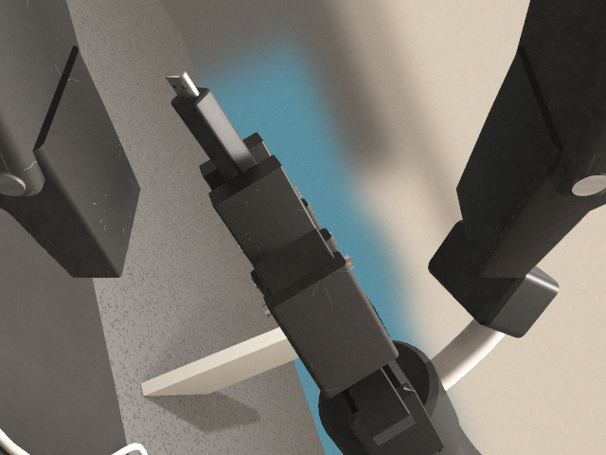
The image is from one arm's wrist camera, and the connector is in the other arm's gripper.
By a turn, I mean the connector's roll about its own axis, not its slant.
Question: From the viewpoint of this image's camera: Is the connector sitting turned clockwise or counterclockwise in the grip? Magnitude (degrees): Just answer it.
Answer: 29.9° counterclockwise
